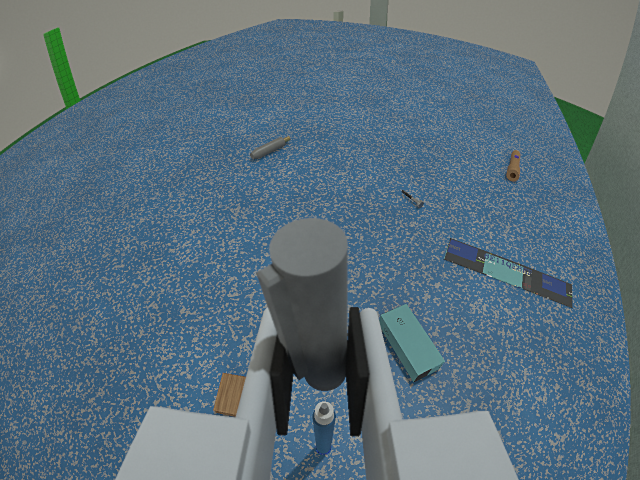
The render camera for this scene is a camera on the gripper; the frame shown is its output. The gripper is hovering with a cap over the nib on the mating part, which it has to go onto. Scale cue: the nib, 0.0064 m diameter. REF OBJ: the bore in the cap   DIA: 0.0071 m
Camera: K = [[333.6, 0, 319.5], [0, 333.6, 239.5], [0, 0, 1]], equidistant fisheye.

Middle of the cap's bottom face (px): (325, 371)
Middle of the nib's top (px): (324, 405)
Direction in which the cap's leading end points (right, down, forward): [0.06, 0.69, 0.72]
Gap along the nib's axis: 23.4 mm
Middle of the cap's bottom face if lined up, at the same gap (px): (324, 379)
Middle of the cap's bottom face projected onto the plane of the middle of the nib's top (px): (324, 399)
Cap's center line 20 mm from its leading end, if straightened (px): (325, 332)
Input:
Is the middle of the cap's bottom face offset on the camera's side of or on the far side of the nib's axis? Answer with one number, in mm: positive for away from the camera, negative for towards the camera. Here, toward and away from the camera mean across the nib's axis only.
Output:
2.0
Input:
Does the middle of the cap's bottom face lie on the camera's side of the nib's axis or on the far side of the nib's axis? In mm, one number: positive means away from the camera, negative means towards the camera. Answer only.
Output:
2.0
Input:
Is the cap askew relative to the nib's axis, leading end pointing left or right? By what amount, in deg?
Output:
3.2° right
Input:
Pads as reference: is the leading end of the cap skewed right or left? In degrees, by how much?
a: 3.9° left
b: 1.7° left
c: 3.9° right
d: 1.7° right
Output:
c
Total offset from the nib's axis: 2.0 mm
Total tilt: 3.2°
